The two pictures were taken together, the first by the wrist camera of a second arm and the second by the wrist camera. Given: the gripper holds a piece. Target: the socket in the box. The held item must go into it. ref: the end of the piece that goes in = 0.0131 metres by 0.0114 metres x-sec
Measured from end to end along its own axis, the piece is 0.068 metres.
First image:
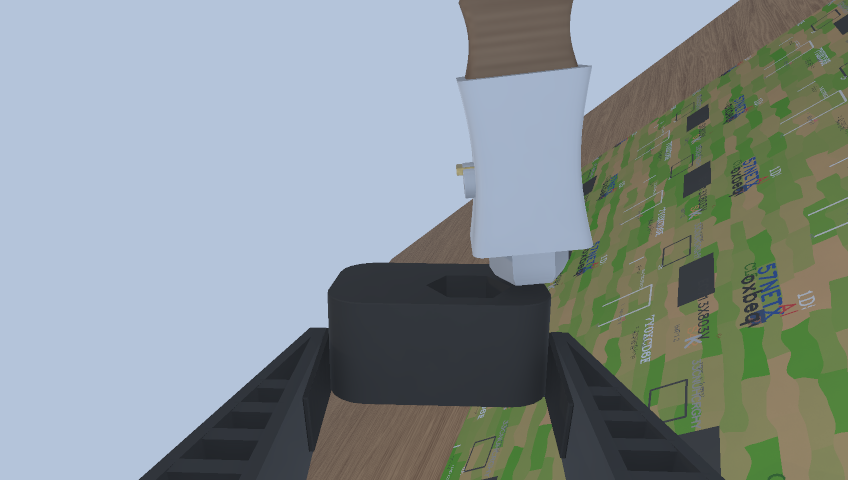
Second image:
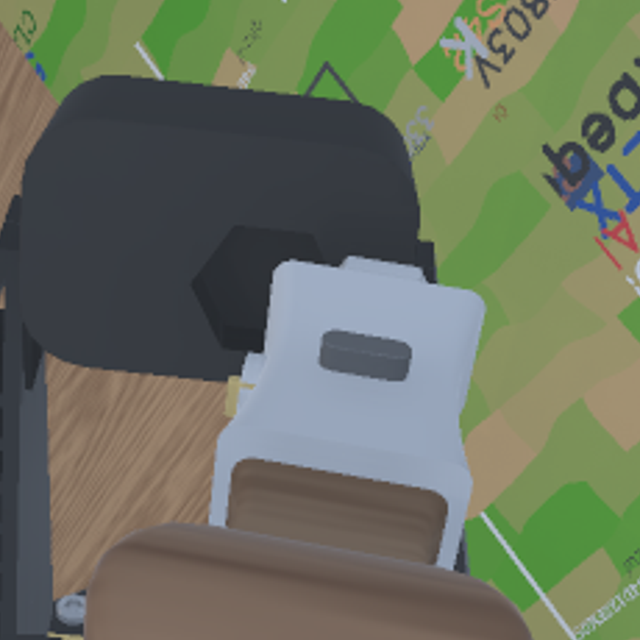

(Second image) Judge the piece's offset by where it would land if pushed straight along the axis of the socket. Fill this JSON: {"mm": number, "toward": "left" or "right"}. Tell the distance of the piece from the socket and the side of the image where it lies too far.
{"mm": 10.2, "toward": "right"}

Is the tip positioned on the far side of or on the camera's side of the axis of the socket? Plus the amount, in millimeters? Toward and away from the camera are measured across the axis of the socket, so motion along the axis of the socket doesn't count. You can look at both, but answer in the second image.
far side, 0.9 mm

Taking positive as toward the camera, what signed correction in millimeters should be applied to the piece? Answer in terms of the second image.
+0.9 mm

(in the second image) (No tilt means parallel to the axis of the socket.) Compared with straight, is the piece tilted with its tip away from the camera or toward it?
It's tilted with its tip toward the camera.

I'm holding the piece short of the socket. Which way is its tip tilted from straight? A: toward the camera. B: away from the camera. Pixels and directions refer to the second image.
A

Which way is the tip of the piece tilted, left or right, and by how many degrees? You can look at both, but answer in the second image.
Right, 7.6 degrees

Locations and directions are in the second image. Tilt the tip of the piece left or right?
Left
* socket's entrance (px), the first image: (468, 285)
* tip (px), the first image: (529, 271)
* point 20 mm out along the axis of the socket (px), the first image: (471, 167)
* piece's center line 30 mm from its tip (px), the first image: (520, 88)
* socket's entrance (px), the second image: (266, 292)
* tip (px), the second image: (376, 309)
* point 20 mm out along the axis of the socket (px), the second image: (259, 381)
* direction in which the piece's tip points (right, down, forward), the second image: [0.16, -0.55, 0.82]
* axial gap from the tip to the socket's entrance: 2.5 mm
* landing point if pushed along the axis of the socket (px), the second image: (375, 299)
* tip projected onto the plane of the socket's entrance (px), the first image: (528, 286)

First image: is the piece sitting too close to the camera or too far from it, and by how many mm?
too far from the camera, 1.7 mm

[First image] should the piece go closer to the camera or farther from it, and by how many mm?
closer to the camera, 1.7 mm
